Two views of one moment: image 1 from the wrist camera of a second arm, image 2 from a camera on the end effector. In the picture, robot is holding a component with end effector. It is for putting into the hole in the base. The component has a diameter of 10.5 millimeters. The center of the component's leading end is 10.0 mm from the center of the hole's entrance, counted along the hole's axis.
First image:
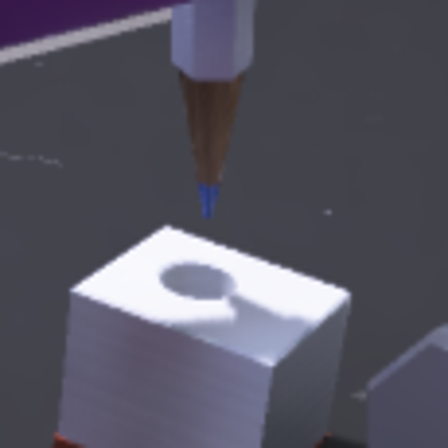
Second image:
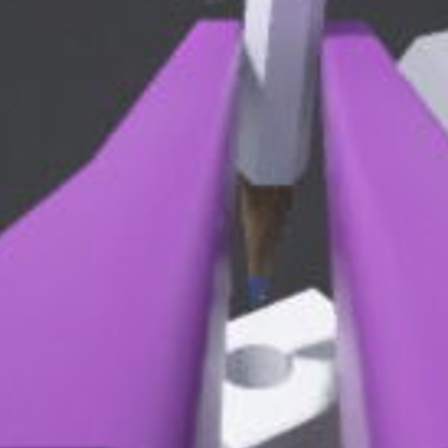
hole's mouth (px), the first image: (199, 279)
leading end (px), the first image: (207, 216)
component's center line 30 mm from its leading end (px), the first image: (212, 23)
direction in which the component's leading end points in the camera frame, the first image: [-0.07, 0.82, 0.57]
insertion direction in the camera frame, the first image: [-0.16, 0.88, 0.44]
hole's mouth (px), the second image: (257, 363)
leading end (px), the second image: (256, 303)
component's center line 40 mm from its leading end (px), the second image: (279, 70)
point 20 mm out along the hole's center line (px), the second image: (256, 242)
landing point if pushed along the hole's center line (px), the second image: (257, 363)
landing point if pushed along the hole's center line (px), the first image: (199, 279)
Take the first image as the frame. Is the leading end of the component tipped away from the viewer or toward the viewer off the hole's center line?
away
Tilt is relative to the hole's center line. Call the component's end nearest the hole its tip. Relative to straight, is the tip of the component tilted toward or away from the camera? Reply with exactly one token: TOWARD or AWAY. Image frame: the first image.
AWAY
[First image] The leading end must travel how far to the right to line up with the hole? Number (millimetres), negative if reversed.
0
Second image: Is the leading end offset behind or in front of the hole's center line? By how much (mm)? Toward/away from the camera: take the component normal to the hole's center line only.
0 mm
